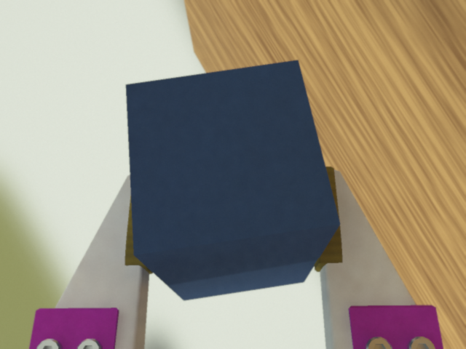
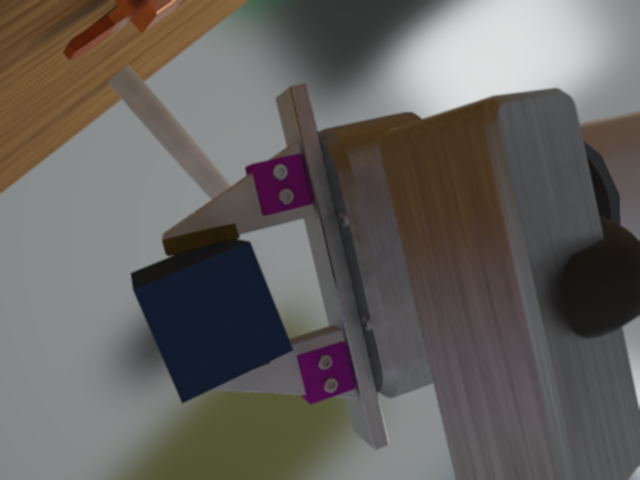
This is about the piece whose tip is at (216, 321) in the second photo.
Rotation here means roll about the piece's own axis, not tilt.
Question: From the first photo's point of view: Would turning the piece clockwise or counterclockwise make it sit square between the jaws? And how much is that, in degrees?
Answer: clockwise, 8°
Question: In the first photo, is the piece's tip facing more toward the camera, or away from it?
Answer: toward
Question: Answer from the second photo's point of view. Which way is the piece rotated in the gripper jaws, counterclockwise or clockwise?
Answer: counterclockwise
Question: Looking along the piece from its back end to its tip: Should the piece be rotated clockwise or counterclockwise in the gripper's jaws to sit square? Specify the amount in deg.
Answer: counterclockwise, 8°
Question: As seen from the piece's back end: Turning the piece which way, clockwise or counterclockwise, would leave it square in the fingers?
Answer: counterclockwise
